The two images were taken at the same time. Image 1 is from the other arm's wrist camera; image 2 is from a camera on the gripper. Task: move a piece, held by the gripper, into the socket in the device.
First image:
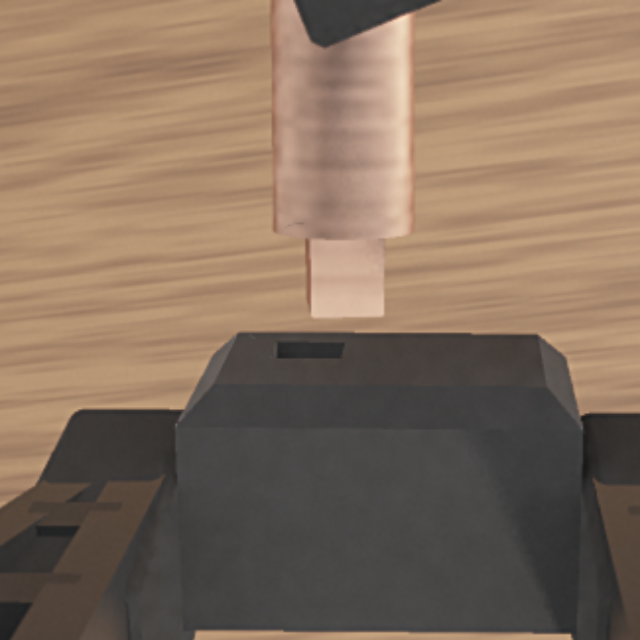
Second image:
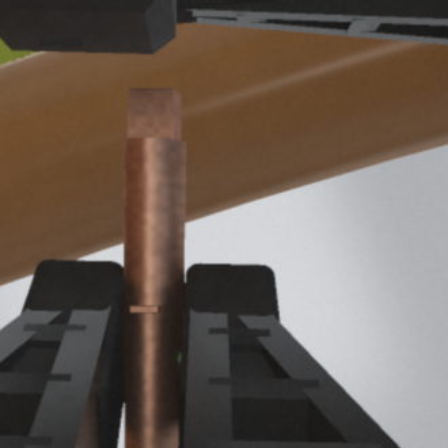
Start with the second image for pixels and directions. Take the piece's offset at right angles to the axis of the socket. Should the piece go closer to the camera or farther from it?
Farther
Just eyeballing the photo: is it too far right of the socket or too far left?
It's too far right.
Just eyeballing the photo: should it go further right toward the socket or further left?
It should go further left.
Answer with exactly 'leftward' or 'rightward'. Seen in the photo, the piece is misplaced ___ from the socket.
rightward
